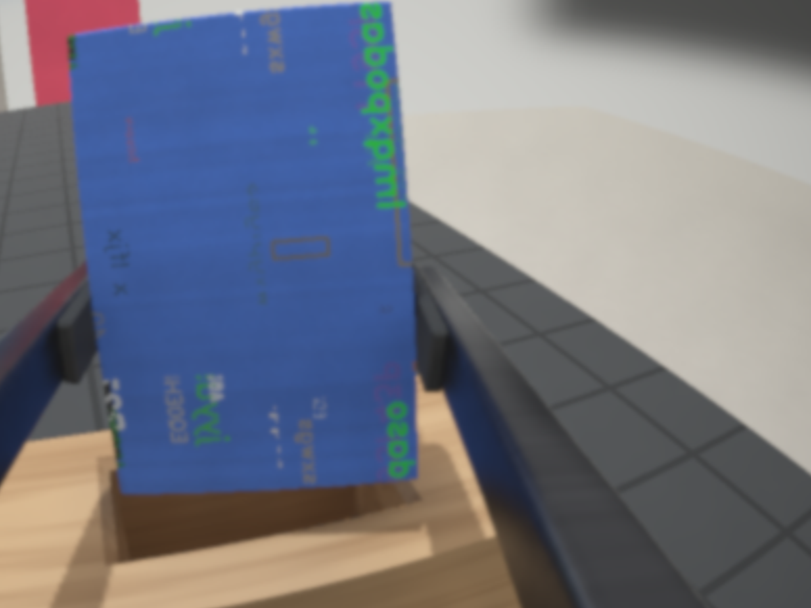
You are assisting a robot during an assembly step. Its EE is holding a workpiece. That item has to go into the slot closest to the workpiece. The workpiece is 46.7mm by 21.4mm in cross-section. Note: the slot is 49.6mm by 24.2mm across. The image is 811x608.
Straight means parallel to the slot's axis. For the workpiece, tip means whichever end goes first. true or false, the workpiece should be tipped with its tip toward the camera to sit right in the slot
false
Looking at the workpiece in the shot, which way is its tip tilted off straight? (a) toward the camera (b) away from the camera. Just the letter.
a
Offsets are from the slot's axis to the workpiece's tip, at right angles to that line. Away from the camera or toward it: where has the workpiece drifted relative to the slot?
Toward it
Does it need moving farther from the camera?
Yes.
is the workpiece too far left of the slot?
no
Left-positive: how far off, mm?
-4 mm
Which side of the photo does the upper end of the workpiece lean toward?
The left.
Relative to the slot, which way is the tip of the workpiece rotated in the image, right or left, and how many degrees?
Right, 2 degrees
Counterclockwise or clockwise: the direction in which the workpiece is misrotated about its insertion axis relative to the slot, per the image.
clockwise
